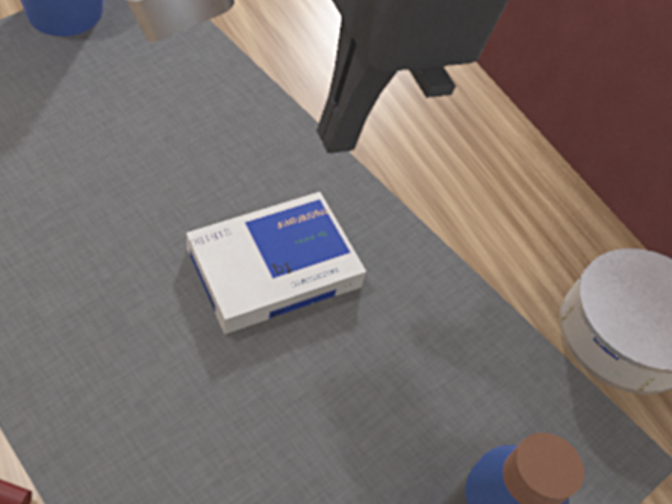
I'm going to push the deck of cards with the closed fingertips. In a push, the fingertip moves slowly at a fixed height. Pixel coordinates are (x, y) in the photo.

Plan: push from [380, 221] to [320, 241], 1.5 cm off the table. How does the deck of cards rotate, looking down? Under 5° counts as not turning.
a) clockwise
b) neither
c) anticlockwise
b
